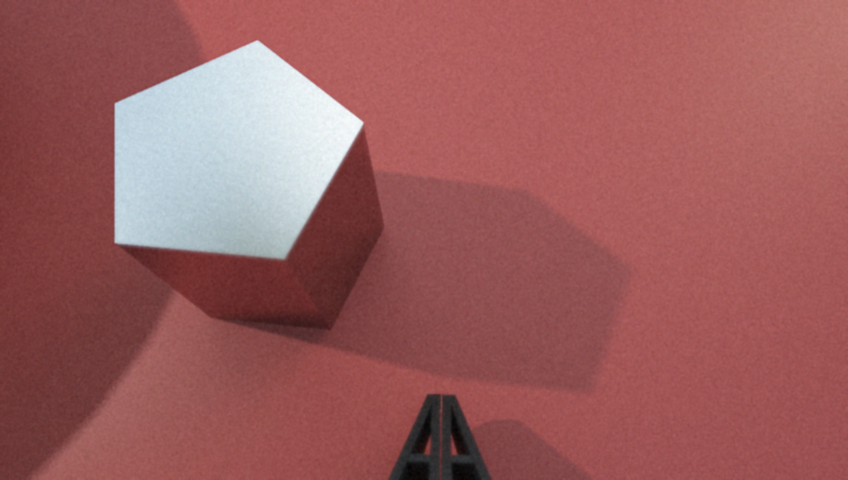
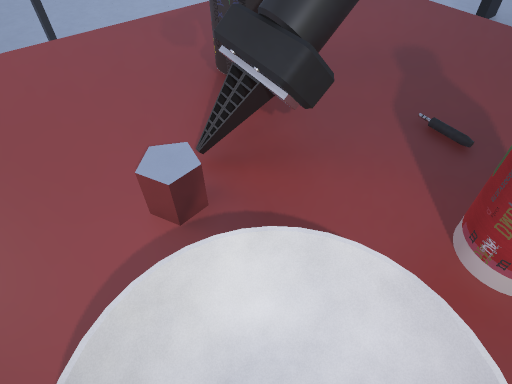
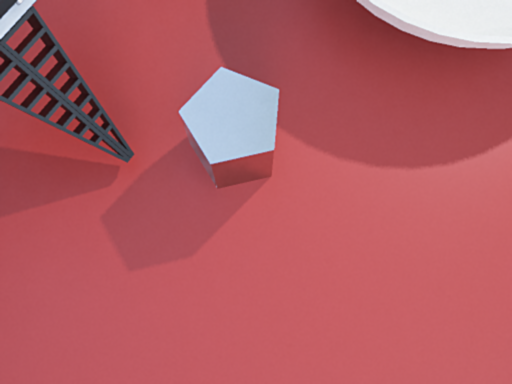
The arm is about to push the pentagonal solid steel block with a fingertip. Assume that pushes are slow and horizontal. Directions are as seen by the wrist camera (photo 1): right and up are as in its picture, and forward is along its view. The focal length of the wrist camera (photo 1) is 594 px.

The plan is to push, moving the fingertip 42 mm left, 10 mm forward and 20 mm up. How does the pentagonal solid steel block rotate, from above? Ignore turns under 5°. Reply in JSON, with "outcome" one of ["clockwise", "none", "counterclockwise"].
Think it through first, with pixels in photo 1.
The push goes from (441, 406) to (236, 295).
In photo 1, it goes mostly left.
The center of mass is at (262, 205). Projected to the push's height, it's at (278, 231).
The push's line passes below the center of mass.
Pushing left, below the center of mass, turns it clockwise.
Answer: {"outcome": "clockwise"}

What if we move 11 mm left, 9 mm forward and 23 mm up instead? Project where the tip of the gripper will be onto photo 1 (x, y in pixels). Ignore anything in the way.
(385, 285)

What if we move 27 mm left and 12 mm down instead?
(298, 466)
